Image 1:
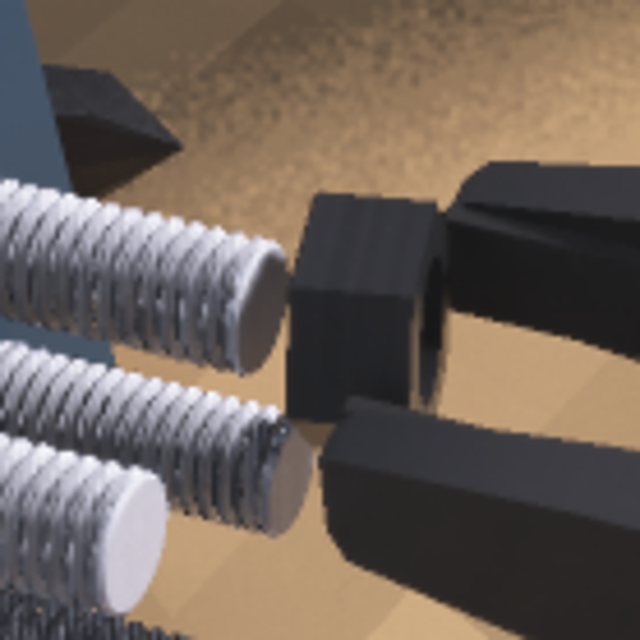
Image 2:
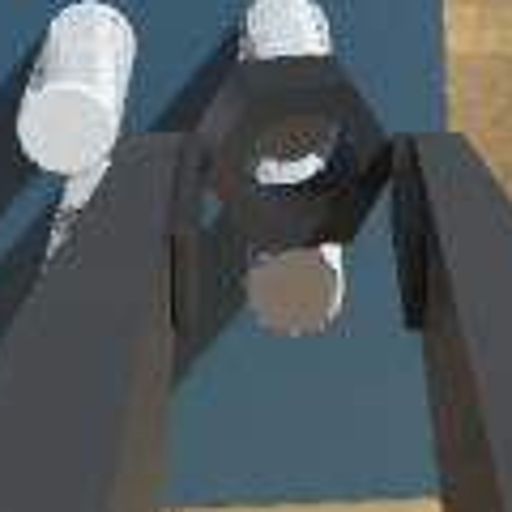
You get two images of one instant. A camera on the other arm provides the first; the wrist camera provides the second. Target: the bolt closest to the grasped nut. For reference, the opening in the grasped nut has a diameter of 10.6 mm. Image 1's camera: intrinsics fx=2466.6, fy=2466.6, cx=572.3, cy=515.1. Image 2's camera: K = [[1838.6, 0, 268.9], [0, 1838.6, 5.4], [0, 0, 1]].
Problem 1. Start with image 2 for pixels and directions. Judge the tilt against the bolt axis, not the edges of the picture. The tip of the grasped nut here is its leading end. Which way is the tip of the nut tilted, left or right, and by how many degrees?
Left, 11.2 degrees

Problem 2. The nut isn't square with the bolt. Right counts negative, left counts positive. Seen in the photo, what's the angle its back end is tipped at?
-11.2°
